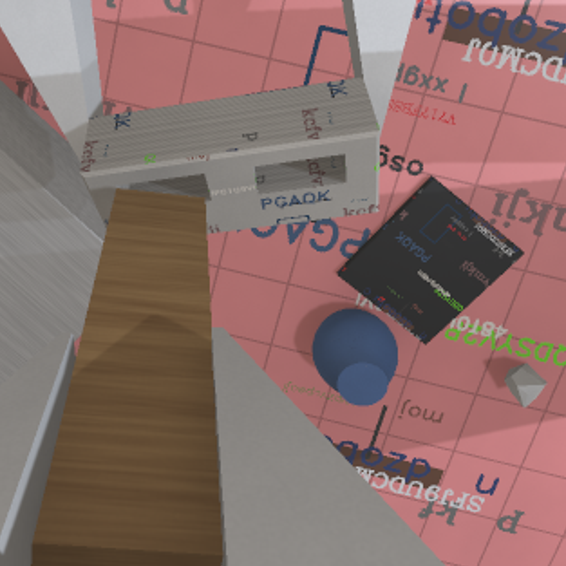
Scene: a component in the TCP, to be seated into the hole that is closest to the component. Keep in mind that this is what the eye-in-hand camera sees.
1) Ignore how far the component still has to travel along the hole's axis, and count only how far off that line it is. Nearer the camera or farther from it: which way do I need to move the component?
Nearer the camera.

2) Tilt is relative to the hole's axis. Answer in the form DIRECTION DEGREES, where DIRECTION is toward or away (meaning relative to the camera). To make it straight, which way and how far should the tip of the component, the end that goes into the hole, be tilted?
toward 21.7

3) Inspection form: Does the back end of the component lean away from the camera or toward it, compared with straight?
The back end leans 21.7° toward the camera.

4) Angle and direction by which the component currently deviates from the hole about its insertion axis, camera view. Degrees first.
18.4° clockwise

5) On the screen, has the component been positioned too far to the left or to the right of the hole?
It has been positioned too far to the left.

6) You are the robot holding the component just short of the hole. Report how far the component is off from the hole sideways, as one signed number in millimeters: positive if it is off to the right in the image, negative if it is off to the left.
-1 mm

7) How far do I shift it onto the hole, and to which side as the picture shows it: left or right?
1 mm to the right

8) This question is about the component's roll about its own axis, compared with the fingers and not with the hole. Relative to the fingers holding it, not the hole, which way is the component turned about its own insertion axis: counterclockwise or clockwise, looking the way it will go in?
Clockwise

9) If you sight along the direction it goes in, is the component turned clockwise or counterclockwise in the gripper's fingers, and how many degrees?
Clockwise, 8.7 degrees

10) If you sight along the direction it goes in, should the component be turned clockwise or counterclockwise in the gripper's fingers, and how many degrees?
Counterclockwise, 8.7 degrees
